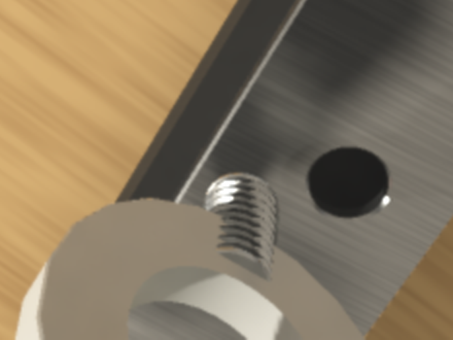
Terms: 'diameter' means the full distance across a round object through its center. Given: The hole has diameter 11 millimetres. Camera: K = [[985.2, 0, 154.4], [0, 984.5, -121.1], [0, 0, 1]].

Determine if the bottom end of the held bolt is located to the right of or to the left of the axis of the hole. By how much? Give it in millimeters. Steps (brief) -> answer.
Tip at (242, 202), hole at (348, 185)
Gap along the axis ≈ 5.3 mm
Pushed straight in, it lands at (241, 180)
Its miss has a component of 105.8 px to the left
Scale that way ≈ 7.36 px/mm
Offset = 105.8 / 7.36 = 14.4 mm
So: 14.4 mm left
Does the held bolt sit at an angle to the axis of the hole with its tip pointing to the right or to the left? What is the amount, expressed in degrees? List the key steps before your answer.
Tip at (242, 202)
20 mm back along its center line: (226, 313)
If it were straight, that would be at (244, 306)
The difference has a component of 19.7 px to the left
At about 8.85 px/mm, that's 19.7 / 8.85 = 2.2 mm
Its back end leans asin(2.2 / 20) = 6° that way, so its tip points to the right
So: 6 degrees right
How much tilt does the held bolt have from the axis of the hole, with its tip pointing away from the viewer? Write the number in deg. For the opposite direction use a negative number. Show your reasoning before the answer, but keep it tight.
Tip at (242, 202)
20 mm back along its center line: (226, 313)
If it were straight, that would be at (244, 306)
The difference has a component of 7.2 px away from the viewer
At about 7.57 px/mm, that's 7.2 / 7.57 = 1.0 mm
Its back end leans asin(1.0 / 20) = 3° that way, so its tip points toward the viewer
So: -3
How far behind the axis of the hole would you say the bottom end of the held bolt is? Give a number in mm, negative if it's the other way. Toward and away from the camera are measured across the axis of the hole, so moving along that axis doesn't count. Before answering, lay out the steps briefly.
Tip at (242, 202), hole at (348, 185)
Gap along the axis ≈ 5.3 mm
Pushed straight in, it lands at (241, 180)
Its miss has a component of 13.5 px toward the viewer
Scale that way ≈ 6.47 px/mm
Offset = 13.5 / 6.47 = 2.1 mm
So: -2.1
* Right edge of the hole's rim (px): (389, 181)
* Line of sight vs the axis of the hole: 33 degrees
